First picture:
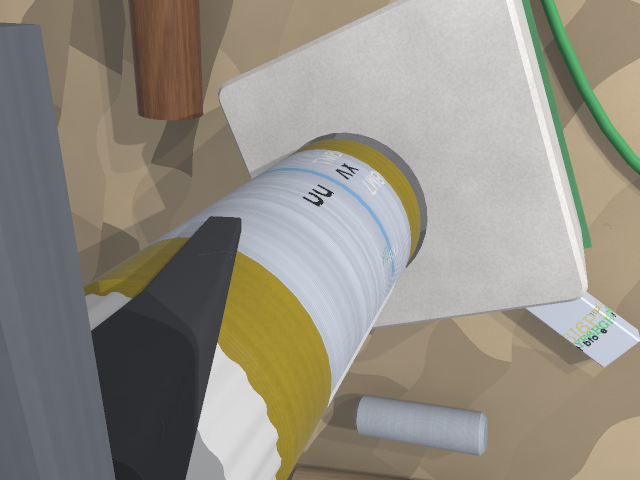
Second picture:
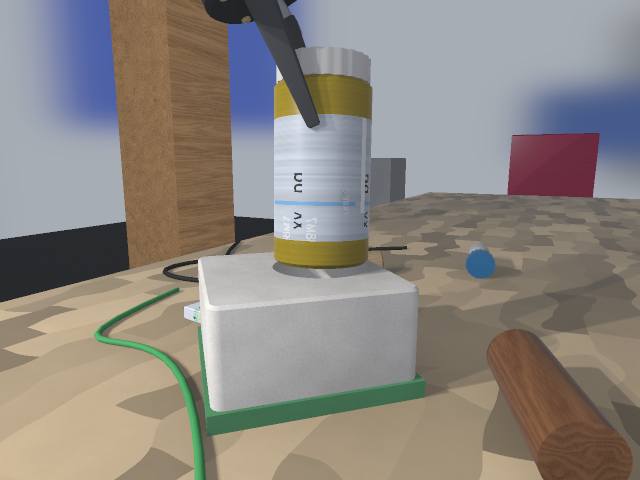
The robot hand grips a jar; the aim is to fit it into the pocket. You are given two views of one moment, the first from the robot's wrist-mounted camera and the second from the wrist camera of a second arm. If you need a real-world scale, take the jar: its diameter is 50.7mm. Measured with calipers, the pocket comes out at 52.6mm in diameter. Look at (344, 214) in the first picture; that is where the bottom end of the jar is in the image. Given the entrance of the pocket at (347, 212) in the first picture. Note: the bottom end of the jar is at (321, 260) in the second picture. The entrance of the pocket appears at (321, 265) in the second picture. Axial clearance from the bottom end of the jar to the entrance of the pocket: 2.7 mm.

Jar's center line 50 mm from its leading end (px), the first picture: (271, 291)
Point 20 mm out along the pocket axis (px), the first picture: (324, 234)
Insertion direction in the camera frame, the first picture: [0.39, -0.37, 0.84]
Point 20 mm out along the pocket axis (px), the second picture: (321, 229)
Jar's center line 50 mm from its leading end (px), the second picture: (322, 167)
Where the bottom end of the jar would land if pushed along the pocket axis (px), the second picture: (321, 265)
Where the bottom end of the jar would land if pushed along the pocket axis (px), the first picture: (347, 211)
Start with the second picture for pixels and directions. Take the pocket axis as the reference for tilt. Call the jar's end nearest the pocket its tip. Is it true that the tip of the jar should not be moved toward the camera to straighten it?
Yes
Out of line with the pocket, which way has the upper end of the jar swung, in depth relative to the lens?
Away from the lens
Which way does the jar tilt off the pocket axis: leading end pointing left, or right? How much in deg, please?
Left, 1°
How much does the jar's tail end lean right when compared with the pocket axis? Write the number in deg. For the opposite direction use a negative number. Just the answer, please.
1
